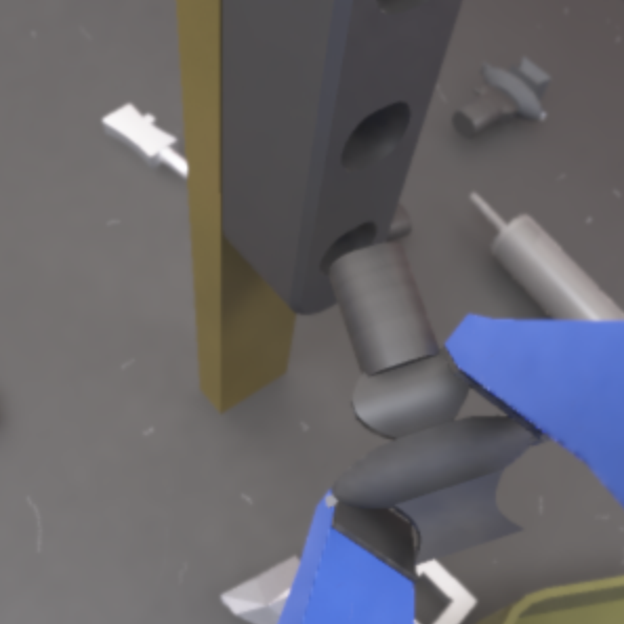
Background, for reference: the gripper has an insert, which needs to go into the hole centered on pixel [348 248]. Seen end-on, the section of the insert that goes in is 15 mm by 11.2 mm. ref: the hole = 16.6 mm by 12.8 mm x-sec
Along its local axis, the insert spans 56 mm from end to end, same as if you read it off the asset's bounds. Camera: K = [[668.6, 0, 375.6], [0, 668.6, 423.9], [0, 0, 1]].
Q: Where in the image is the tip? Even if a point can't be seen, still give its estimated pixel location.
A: (365, 260)
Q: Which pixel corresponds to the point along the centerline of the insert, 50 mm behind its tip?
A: (453, 516)
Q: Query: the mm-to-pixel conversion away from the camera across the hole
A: 1.9
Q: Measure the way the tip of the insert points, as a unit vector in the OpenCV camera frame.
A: [-0.31, -0.94, 0.18]
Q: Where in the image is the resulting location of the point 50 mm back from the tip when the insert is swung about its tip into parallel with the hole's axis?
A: (556, 456)
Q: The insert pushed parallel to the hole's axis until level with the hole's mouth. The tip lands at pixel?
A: (322, 216)
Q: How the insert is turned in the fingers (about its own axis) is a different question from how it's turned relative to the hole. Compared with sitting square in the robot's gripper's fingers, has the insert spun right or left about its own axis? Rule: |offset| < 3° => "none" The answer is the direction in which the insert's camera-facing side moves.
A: right
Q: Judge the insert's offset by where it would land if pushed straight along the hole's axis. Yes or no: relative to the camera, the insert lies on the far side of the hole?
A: No
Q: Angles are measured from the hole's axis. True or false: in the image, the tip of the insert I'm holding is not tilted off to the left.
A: True
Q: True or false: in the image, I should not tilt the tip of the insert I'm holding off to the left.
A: False
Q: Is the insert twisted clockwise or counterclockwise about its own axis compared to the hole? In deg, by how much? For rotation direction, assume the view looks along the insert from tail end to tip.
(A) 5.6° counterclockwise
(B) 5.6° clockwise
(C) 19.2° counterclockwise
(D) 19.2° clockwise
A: C
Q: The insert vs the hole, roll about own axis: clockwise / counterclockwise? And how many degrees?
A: counterclockwise, 19.2°
